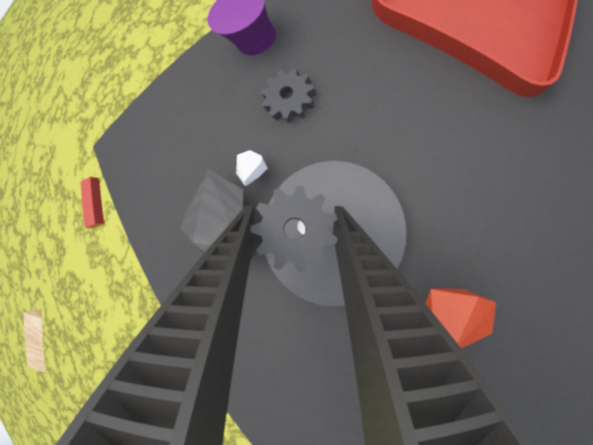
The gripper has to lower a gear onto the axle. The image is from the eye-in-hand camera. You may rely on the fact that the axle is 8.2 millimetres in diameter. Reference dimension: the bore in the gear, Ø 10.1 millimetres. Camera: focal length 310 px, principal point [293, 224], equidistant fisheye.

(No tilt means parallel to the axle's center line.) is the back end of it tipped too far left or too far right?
right
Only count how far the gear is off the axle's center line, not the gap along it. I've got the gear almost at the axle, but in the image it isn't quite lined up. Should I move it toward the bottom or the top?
top
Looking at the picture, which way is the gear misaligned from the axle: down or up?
Down
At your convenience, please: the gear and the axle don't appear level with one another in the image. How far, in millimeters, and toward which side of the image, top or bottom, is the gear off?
Toward the bottom, 1.5 mm
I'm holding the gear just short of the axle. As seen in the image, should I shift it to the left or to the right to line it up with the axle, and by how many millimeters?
To the right, 3.3 mm
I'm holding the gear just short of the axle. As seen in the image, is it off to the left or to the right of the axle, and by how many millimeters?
To the left, 3.3 mm
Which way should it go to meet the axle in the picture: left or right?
Right
